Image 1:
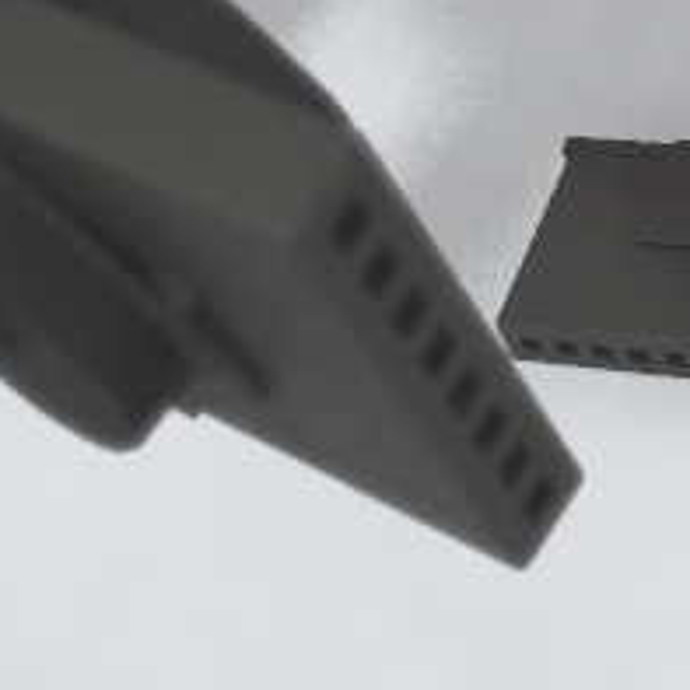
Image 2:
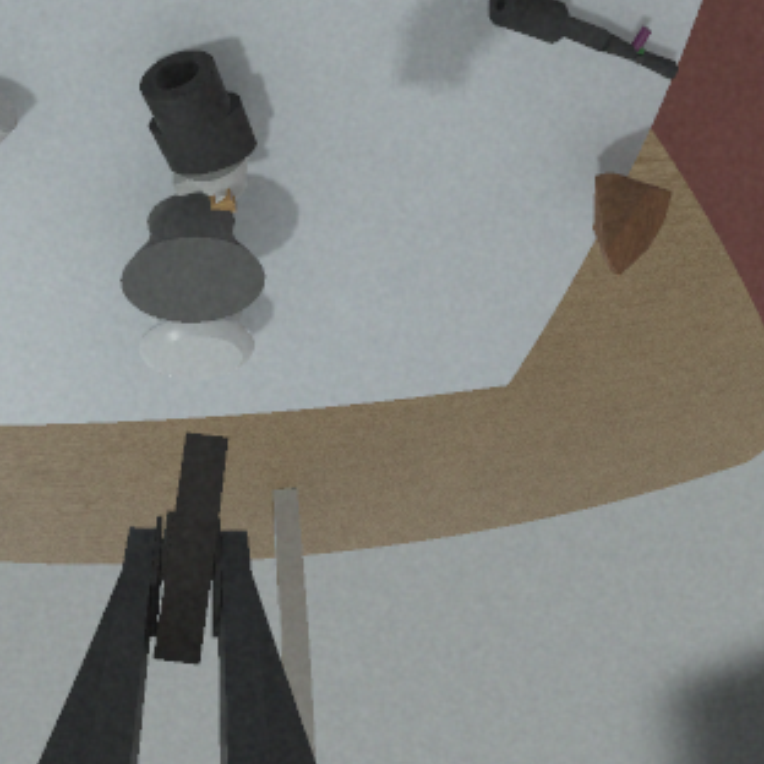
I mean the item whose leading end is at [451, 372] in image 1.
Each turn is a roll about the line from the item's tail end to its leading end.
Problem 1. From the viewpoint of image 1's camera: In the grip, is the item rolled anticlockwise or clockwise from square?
anticlockwise
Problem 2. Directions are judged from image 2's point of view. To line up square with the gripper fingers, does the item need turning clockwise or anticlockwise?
anticlockwise
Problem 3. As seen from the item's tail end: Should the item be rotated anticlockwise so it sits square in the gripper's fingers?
yes
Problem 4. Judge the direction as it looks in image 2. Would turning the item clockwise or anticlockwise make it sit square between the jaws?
anticlockwise
